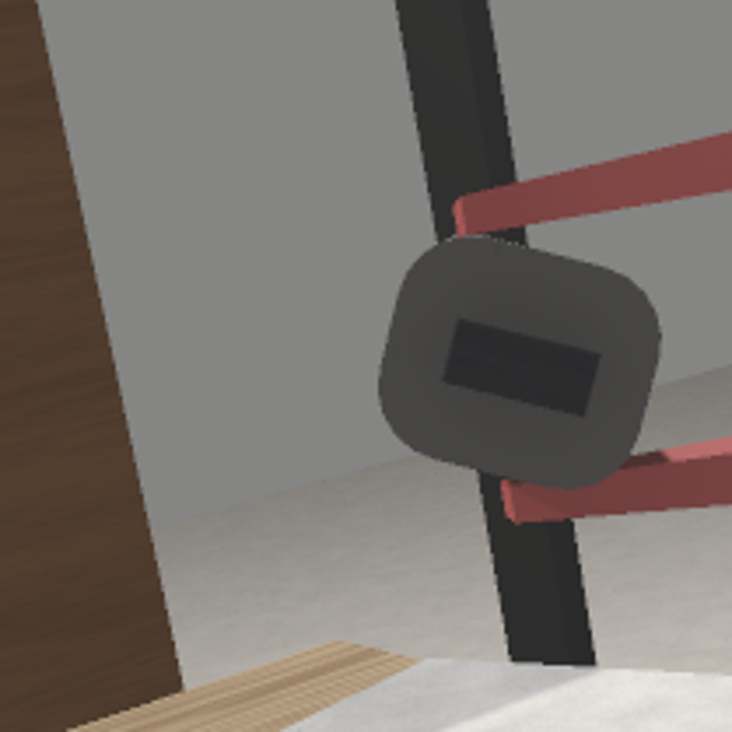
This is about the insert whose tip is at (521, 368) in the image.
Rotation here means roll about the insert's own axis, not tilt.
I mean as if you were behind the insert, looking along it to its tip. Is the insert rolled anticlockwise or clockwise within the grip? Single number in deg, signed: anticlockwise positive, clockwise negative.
24
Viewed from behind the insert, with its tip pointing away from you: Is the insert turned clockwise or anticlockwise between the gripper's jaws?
anticlockwise
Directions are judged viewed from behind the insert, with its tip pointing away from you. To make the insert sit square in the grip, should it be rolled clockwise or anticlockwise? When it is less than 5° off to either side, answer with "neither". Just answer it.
clockwise
